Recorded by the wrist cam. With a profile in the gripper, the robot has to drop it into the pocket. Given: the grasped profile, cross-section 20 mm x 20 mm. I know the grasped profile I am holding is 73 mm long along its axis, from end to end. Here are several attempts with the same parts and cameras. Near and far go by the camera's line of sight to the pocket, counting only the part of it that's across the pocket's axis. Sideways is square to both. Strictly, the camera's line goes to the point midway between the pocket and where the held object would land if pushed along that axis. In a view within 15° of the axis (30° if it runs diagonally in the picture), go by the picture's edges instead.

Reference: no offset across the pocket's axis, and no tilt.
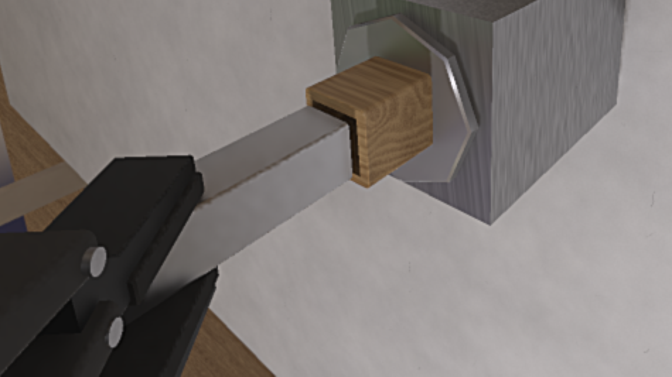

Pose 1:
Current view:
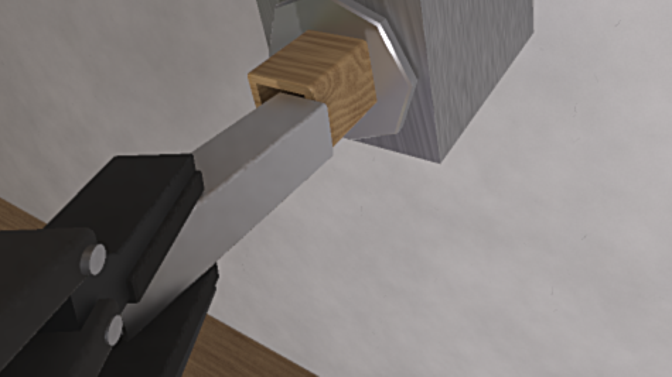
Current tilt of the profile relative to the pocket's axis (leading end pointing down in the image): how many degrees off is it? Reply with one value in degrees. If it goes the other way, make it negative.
4
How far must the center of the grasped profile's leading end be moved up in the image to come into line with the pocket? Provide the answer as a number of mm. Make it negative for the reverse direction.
7

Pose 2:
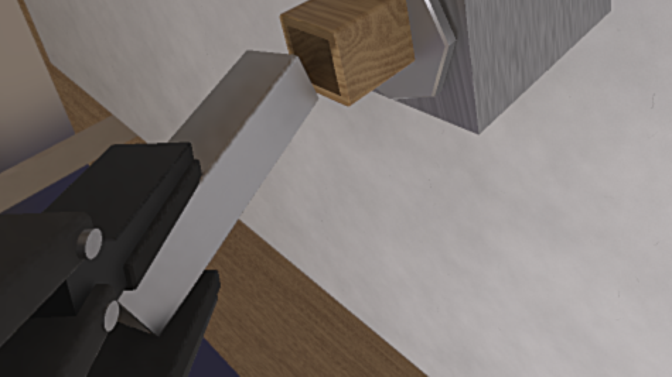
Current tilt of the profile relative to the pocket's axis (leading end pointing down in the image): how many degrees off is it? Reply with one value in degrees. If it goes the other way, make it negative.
-20
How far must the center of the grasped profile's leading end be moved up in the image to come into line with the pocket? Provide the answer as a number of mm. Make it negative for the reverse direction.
-1

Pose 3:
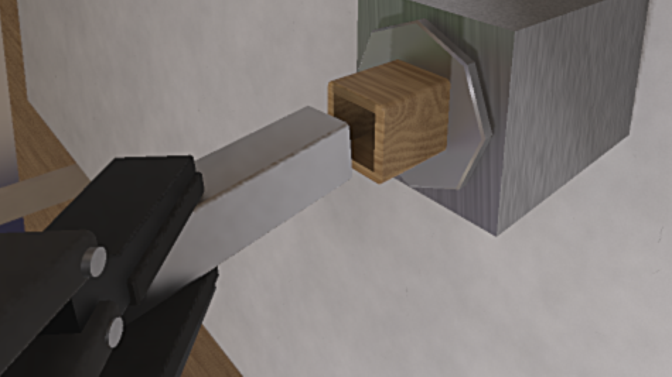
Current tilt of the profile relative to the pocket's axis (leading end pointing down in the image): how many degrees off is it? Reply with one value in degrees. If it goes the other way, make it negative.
-6
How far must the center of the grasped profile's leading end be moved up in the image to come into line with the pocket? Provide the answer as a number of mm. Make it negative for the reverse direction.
0
